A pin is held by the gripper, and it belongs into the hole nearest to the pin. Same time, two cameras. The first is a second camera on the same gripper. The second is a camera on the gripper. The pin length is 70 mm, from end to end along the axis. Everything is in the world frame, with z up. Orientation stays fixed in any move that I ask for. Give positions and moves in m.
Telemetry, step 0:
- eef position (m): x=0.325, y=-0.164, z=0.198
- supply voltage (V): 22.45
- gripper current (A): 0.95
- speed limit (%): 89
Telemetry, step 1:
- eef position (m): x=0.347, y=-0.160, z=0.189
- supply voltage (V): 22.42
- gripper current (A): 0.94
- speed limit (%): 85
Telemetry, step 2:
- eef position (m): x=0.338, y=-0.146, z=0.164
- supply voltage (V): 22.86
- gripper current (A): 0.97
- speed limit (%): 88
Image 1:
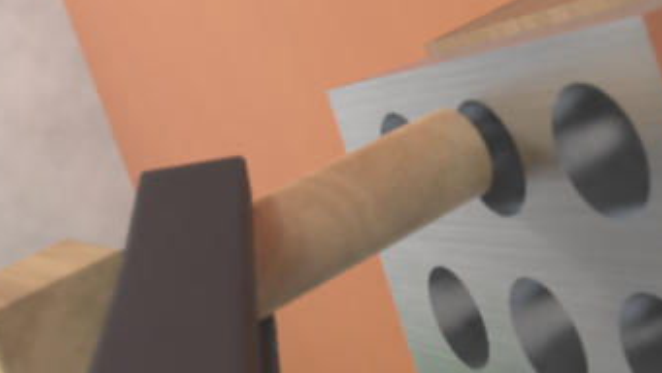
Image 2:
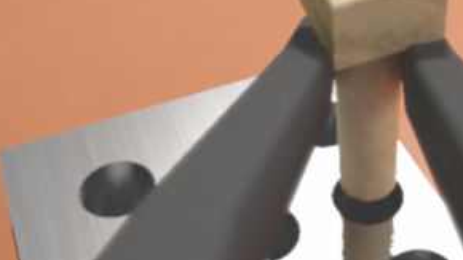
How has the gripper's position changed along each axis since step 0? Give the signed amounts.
x=0.013, y=0.018, z=-0.034

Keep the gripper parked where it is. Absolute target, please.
x=0.338, y=-0.146, z=0.164
